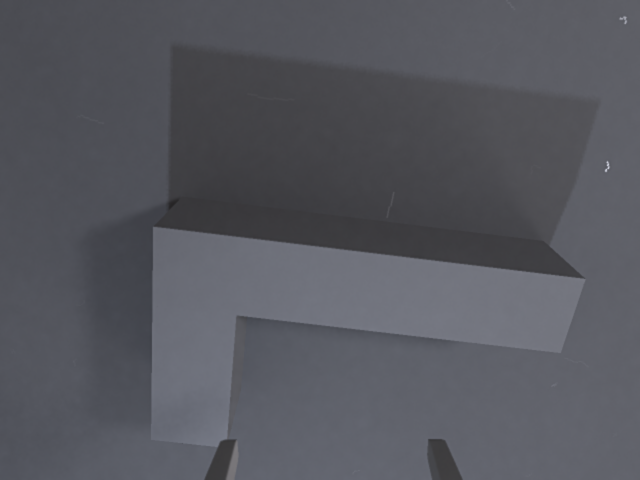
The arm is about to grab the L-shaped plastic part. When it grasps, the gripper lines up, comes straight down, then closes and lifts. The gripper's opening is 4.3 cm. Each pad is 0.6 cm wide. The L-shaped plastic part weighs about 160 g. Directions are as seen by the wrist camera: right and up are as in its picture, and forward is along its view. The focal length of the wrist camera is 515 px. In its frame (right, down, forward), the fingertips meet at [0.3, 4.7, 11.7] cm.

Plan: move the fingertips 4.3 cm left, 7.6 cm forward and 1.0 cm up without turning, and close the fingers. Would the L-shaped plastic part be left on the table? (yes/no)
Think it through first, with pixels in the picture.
Open fingertips: [155, 338] and [269, 337]
Their height above the table: 1.6 cm
Way in: clear.
The fingers overlap it by 1.8 cm from their tips.
Width at the pads: 2.8 cm
Once gripped, the pads press on it about 5° from head-on.
Weight: about 160 g
Center of mass: [313, 295], 4.6 cm horizontally from the middle of where it's gripped
The pads can hold that.
Answer: no

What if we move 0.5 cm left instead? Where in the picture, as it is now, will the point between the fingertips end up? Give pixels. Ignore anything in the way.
[311, 447]

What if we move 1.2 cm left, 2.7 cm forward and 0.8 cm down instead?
[285, 437]

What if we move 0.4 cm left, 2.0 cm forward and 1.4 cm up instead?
[316, 363]

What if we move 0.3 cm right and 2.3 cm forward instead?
[340, 412]
